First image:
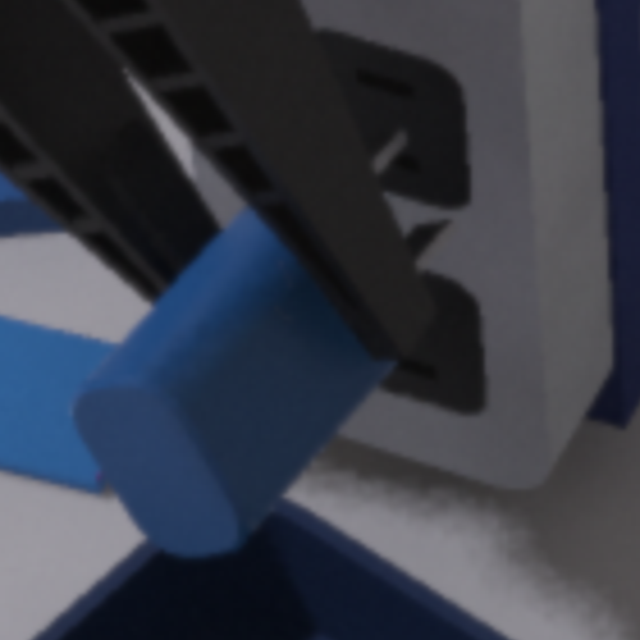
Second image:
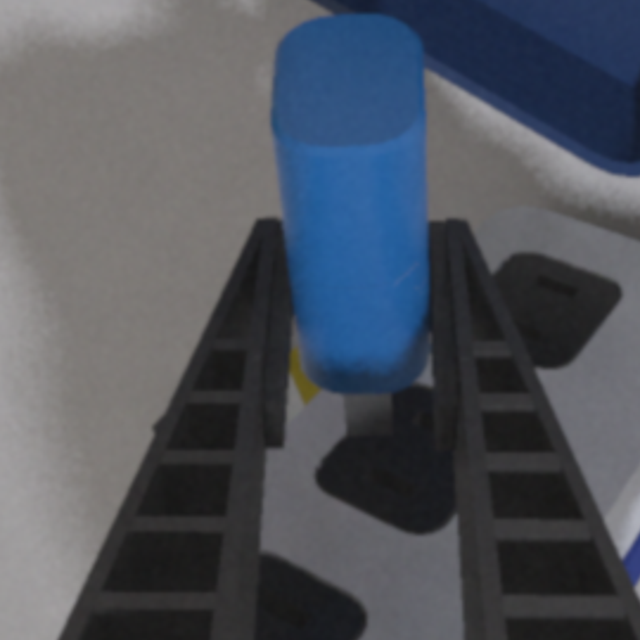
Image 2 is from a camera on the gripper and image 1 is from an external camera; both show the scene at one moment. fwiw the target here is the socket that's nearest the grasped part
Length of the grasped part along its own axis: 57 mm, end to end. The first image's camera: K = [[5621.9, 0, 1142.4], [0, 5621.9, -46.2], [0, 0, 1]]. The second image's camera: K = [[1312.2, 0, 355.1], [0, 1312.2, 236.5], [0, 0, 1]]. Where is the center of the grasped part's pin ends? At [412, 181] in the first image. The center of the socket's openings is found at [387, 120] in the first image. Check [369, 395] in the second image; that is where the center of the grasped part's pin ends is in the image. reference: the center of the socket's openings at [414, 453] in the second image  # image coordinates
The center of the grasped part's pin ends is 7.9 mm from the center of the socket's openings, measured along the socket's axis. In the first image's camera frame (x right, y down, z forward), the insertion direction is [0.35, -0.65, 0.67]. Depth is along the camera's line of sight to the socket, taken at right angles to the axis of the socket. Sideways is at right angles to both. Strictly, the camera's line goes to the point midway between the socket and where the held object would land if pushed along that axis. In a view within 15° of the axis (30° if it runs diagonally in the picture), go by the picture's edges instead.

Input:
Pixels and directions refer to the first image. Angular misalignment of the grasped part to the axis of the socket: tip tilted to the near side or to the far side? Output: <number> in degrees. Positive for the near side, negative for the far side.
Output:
-6.0

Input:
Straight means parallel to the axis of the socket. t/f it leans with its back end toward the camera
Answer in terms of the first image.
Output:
true

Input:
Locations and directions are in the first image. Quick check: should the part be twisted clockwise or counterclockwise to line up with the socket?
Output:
clockwise

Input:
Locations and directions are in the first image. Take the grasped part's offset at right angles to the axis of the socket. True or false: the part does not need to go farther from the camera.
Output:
False

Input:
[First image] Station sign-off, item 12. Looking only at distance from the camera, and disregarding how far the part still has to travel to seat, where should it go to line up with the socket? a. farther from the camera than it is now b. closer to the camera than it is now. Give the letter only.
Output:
a

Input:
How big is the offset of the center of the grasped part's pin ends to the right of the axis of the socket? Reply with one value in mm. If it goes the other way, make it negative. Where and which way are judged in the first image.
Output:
6

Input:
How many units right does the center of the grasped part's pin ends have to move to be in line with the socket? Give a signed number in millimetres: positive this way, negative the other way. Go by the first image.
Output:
-6

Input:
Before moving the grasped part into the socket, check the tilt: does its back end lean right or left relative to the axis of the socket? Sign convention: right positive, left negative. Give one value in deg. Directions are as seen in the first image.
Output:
-6.4

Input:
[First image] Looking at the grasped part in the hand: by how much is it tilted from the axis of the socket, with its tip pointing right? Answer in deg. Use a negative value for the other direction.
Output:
6.4
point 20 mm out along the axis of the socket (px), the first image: [311, 237]
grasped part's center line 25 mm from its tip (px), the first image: [303, 304]
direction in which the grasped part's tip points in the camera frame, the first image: [0.40, -0.53, 0.75]
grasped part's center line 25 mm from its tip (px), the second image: [361, 274]
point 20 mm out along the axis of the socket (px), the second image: [415, 347]
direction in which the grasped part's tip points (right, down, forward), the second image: [0.05, 0.70, 0.71]
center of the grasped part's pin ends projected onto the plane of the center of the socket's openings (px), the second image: [370, 435]
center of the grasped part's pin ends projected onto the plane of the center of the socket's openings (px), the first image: [442, 135]

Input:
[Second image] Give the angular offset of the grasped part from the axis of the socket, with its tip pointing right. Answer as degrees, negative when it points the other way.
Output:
1.6

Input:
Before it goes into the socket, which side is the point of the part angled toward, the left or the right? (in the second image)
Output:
It's angled toward the right.
